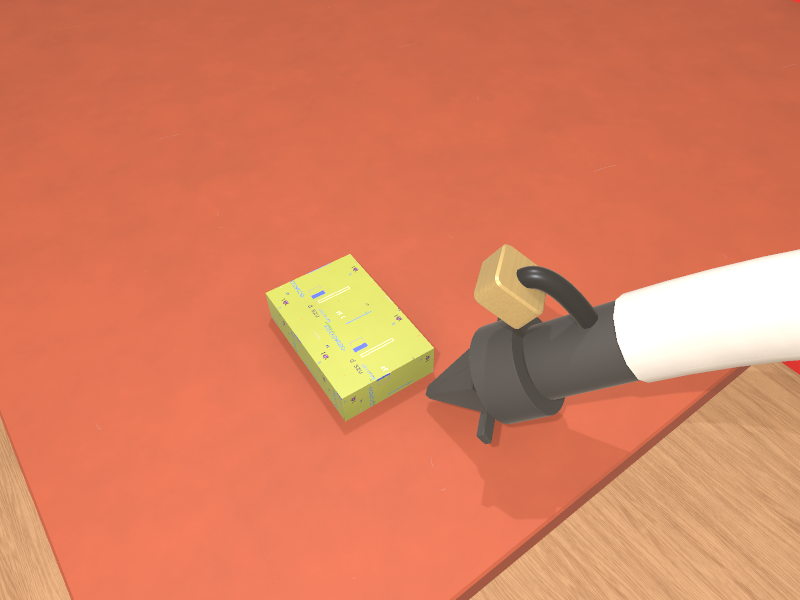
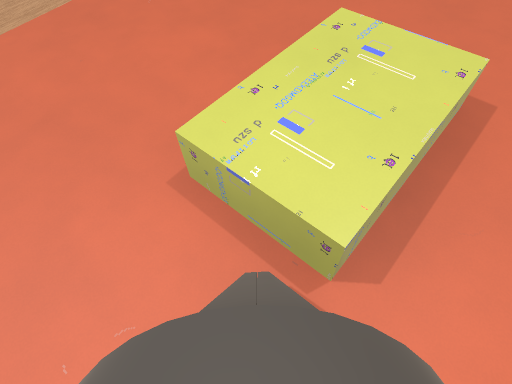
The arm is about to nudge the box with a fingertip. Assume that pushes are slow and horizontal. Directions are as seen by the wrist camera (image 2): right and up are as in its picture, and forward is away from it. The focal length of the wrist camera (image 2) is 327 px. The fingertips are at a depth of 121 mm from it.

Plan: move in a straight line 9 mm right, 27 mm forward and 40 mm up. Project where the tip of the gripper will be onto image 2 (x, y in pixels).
(276, 172)

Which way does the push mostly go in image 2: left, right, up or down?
up

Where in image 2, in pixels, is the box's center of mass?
(337, 119)

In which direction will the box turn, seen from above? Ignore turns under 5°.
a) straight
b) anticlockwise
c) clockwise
c
